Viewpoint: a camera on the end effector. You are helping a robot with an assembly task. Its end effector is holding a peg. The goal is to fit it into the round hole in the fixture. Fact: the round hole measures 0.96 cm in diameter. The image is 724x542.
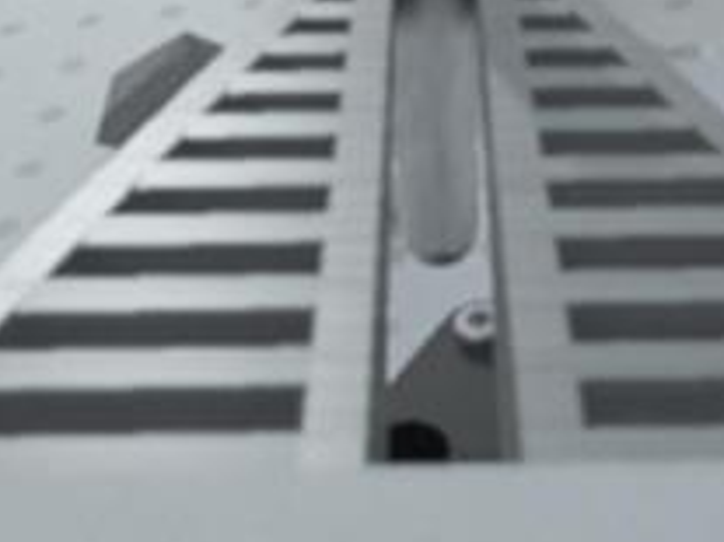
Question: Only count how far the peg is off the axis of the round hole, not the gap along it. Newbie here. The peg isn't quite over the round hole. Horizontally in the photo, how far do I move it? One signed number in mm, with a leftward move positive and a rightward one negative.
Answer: +7.1 mm
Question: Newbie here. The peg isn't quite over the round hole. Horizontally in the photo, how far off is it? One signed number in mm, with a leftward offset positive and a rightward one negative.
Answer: -7.1 mm
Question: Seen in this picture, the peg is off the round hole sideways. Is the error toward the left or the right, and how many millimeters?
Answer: Toward the right, 7.1 mm
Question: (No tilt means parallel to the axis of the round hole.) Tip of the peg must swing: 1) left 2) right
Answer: 2
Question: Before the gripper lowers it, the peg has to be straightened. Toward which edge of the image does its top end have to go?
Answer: Left
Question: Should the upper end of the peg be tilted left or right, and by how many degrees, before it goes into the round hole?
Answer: Left, 8 degrees
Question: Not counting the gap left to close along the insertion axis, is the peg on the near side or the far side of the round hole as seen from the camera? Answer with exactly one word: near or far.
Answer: far
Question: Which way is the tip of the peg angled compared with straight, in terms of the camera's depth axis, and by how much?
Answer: Toward the camera, 5°
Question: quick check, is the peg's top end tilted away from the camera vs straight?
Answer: yes
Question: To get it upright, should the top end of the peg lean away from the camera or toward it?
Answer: toward
